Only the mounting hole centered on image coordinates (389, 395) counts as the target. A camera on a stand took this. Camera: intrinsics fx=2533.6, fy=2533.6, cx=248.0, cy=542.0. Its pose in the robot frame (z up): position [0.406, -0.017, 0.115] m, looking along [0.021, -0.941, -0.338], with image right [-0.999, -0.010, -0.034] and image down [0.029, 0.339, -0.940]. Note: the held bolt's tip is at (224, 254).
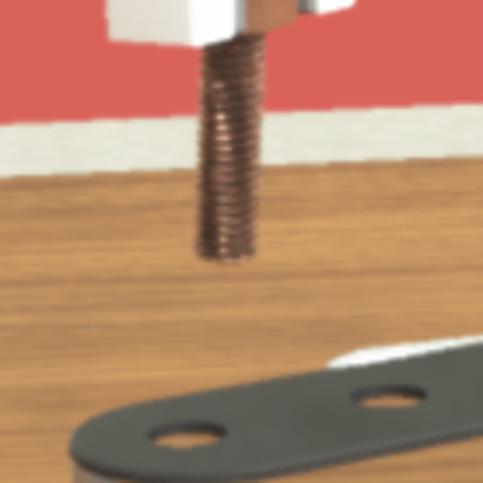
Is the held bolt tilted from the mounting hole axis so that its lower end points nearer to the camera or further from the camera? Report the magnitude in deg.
further, 6.2°

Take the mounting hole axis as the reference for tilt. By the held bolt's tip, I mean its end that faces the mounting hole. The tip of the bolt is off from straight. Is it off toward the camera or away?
away

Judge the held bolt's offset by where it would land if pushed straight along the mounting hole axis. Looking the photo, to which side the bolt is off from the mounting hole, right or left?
Left

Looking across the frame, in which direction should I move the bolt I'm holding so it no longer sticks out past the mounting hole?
To the right.

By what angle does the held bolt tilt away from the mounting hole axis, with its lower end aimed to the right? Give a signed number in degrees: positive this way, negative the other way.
-4.4

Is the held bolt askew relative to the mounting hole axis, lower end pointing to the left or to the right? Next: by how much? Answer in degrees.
left, 4.4°

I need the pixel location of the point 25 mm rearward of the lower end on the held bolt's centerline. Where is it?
(232, 49)

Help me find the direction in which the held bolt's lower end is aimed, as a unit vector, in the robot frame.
[0.08, -0.11, -0.99]

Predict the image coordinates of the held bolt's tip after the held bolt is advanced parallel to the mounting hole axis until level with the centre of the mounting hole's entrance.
(228, 354)

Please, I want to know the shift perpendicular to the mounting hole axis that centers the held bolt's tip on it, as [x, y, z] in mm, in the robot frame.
[-18.8, 19.6, 0.0]

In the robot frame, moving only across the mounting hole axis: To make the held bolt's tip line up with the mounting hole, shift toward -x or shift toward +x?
-x

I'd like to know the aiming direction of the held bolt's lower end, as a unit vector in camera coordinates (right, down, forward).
[-0.04, 0.90, 0.44]

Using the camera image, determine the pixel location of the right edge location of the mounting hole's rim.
(429, 394)

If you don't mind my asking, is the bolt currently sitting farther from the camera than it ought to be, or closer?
farther

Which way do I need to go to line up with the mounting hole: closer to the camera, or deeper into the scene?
Closer to the camera.

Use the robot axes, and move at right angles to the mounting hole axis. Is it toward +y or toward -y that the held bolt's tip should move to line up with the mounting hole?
+y

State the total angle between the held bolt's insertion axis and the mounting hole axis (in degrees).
7.6°
